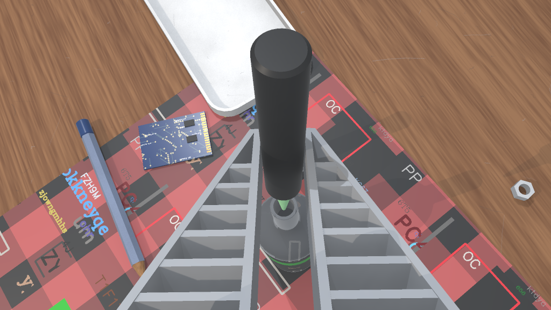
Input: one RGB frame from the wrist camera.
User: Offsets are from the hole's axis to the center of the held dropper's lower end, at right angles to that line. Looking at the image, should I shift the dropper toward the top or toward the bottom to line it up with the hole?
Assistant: Shift it toward the top of the image.
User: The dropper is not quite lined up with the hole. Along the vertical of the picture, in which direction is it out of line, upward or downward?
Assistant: Downward
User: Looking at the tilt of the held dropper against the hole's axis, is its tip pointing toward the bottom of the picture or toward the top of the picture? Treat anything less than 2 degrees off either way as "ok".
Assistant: down
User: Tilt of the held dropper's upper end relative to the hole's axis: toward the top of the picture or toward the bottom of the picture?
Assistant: up
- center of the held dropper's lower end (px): (283, 208)
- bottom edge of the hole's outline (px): (283, 216)
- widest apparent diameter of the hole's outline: 21 px
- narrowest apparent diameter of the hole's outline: 21 px
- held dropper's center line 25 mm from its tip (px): (283, 186)
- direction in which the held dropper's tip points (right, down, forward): [0.02, 0.43, 0.90]
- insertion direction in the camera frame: [0.07, 0.32, 0.95]
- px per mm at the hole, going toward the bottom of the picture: 2.1
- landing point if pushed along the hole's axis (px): (285, 216)
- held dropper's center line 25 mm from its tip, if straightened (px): (280, 194)
